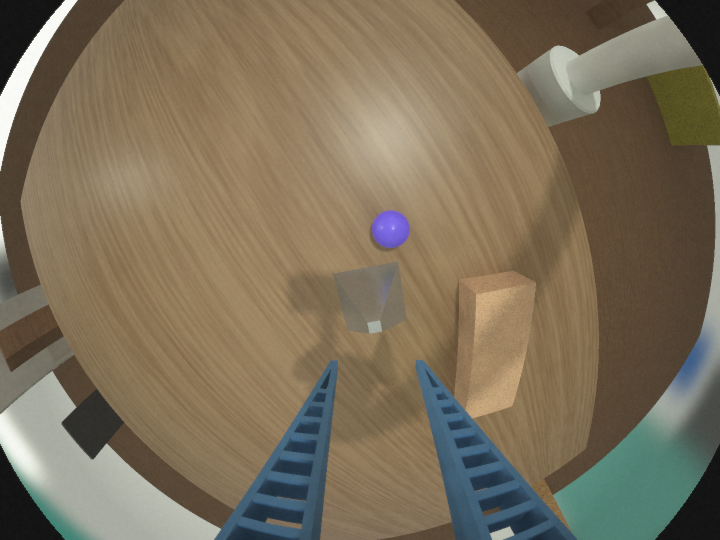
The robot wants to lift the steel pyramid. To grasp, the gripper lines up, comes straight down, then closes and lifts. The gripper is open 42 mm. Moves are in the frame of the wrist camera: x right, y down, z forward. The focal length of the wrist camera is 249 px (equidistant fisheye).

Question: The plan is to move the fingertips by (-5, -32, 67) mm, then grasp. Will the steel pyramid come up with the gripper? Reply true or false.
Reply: false
